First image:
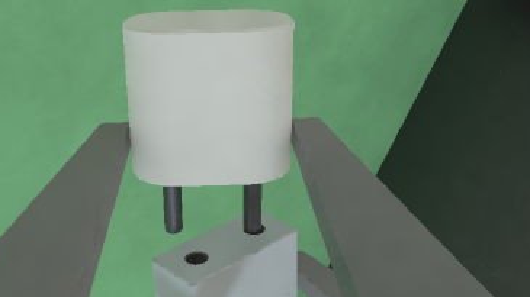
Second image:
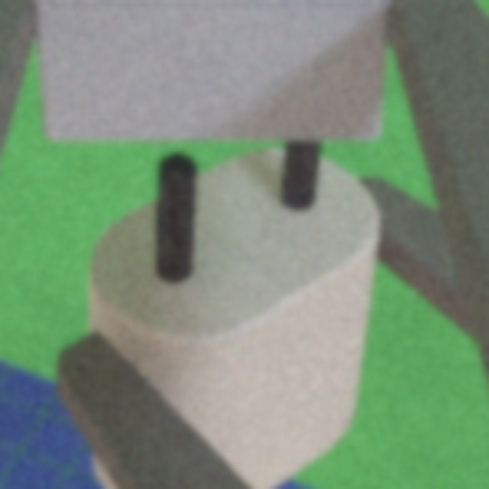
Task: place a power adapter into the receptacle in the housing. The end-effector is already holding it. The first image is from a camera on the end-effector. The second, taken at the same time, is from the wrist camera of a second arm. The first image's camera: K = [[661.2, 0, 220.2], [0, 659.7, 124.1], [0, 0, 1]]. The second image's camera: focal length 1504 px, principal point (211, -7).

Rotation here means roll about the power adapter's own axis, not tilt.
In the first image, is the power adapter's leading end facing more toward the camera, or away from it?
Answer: away
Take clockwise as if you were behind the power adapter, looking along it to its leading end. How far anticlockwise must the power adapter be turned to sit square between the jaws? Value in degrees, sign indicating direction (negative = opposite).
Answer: 0
